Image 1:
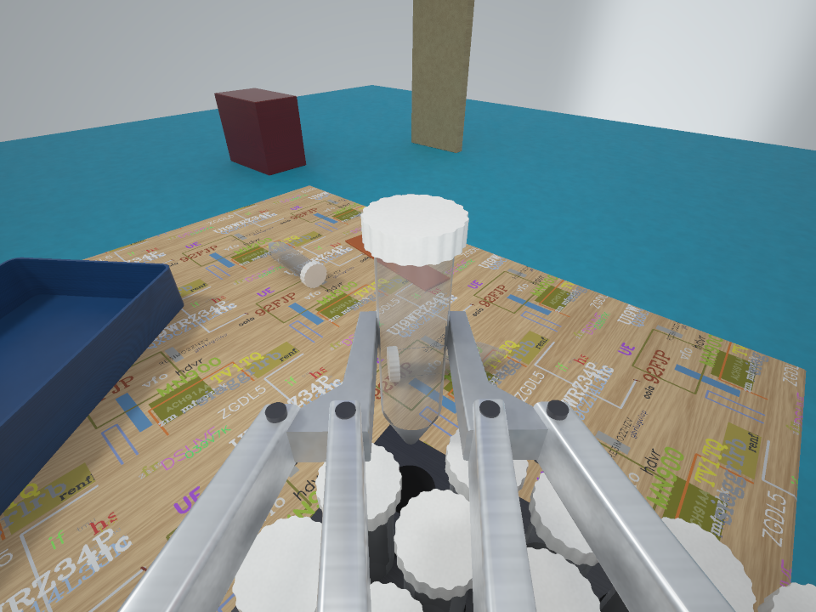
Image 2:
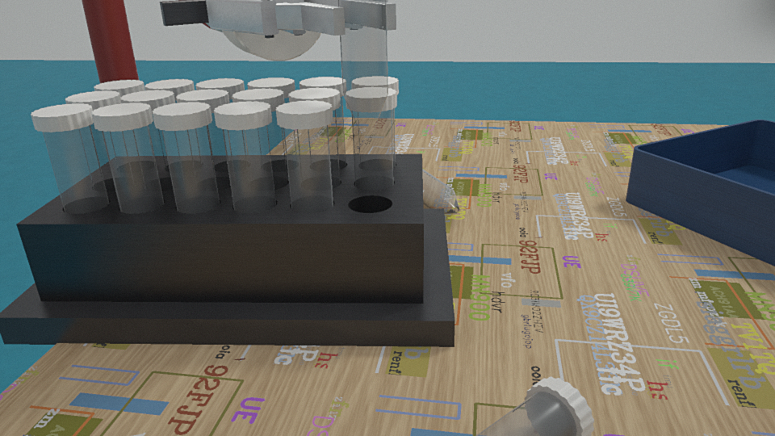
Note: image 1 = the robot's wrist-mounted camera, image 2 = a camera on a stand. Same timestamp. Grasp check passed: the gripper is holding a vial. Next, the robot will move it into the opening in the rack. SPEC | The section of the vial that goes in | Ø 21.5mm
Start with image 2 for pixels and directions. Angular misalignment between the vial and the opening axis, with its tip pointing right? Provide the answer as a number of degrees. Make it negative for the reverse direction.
0

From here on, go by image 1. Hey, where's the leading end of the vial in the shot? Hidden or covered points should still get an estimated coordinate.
(410, 438)

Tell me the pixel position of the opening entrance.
(409, 489)

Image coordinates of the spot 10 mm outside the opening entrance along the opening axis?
(409, 476)

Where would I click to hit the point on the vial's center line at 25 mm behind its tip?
(411, 394)

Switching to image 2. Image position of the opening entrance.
(370, 204)

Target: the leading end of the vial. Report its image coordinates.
(367, 133)

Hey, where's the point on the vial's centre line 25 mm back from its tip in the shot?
(365, 82)

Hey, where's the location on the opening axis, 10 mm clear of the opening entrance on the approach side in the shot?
(369, 185)

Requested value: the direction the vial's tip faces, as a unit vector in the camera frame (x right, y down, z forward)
[0.02, 0.91, 0.42]

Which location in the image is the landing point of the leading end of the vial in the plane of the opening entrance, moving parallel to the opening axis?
(369, 203)

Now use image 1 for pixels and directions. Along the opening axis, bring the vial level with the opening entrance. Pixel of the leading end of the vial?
(409, 489)

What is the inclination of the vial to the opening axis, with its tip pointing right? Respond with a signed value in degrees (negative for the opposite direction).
0
